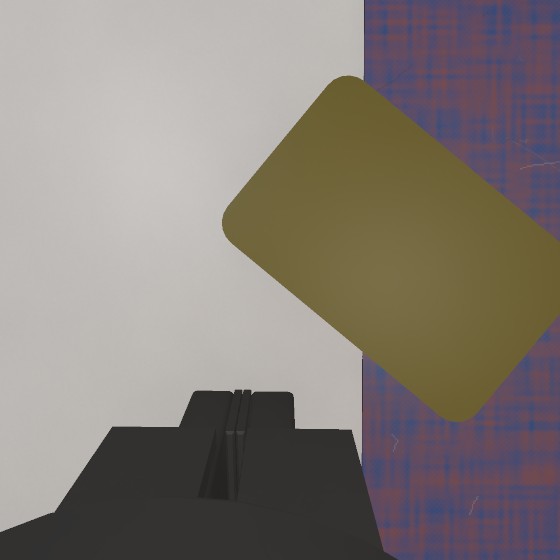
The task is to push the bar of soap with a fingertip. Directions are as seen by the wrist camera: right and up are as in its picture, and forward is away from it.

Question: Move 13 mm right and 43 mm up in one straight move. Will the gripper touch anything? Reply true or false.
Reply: true

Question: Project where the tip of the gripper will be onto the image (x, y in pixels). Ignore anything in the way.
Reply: (293, 268)

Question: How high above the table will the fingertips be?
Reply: 12 mm

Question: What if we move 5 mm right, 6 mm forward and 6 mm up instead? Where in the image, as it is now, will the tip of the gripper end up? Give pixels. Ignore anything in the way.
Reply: (262, 395)

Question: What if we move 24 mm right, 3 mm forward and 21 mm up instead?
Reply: (331, 347)

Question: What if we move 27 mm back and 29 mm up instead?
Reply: (230, 331)

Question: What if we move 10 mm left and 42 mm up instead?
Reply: (206, 272)
